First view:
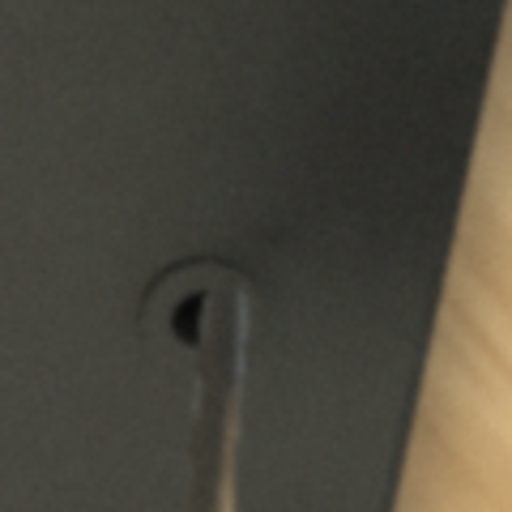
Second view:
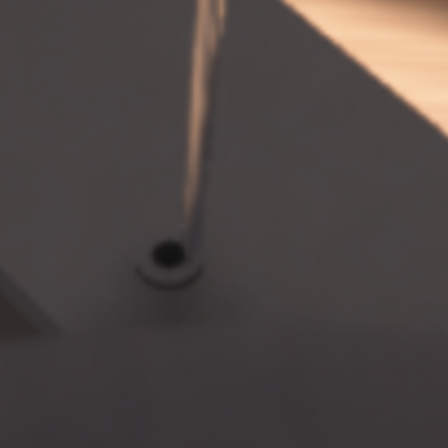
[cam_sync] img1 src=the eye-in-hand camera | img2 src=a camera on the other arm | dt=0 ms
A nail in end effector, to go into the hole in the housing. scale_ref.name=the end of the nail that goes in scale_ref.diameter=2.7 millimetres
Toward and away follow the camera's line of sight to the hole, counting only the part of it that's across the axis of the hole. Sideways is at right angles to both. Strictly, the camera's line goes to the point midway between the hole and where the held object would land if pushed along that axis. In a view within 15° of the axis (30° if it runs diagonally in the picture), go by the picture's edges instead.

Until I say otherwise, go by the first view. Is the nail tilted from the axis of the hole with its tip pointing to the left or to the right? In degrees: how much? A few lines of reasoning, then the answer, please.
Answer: Tip at [227, 277]
20 mm back along its center line: [216, 413]
If it were straight, that would be at [291, 384]
The difference has a component of 79.9 px to the left
At about 17.08 px/mm, that's 79.9 / 17.08 = 4.7 mm
Its back end leans asin(4.7 / 20) = 14° that way, so its tip points to the right
So: right, 14°

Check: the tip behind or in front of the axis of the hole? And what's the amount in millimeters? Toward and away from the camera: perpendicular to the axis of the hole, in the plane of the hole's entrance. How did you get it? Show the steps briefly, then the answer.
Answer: The first view: tip at [227, 277], hole at [201, 318]
The second view: tip at [189, 262], hole at [169, 254]
Let g be the gap along the axis, d the offset away from the first view's camera, and s the offset to the right in the first view
s ≈ 2.9 mm
In the first view it looks -1.7 mm out along the axis: 0.39 g + 0.92 d - 0.02 s = -1.7
In the second view it looks -1.0 mm out along the axis: 0.57 g + 0.21 d - 0.79 s = -1.0
Solving: g = 3.5 mm, d = -3.3 mm
So: in front, 3.3 mm

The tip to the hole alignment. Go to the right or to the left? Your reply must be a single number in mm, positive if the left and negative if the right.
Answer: +2.9
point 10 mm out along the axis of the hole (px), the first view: [228, 369]
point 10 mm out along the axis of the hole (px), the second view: [167, 205]
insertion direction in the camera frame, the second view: [-0.04, 0.54, 0.84]
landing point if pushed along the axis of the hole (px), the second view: [190, 278]
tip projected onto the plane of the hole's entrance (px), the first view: [218, 261]
